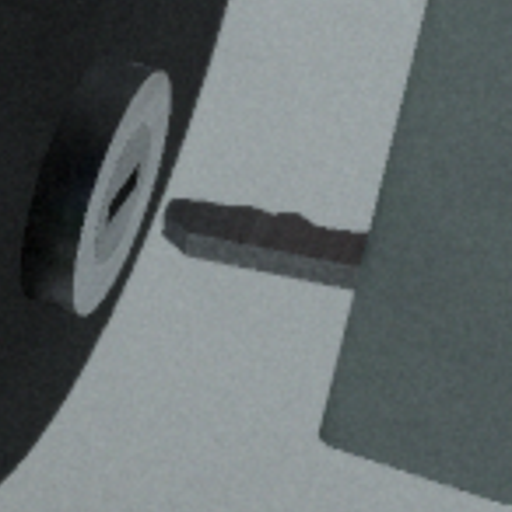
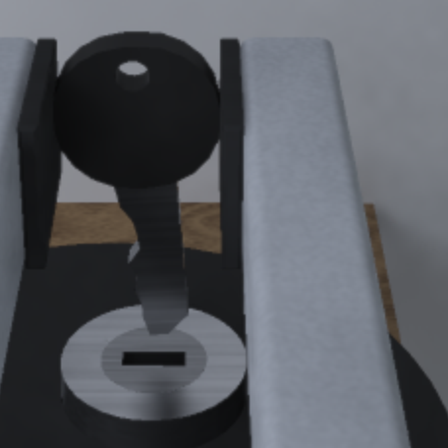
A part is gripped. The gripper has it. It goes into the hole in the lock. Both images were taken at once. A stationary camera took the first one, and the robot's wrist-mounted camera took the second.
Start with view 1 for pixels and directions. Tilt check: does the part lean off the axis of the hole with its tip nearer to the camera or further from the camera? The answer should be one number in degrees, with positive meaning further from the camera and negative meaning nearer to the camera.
-1
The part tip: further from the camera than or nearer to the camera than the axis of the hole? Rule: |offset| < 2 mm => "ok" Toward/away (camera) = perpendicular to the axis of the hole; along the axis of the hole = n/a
ok
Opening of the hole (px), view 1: (122, 194)
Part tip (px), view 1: (166, 216)
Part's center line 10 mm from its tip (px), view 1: (271, 237)
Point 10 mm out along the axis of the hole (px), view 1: (222, 224)
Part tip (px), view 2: (159, 327)
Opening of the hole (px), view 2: (153, 359)
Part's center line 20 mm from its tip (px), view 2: (146, 202)
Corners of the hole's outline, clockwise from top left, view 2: (122, 351), (185, 352), (185, 366), (121, 366)
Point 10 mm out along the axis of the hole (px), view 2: (152, 295)
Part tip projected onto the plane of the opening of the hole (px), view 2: (159, 357)
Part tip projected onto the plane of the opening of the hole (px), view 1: (119, 201)
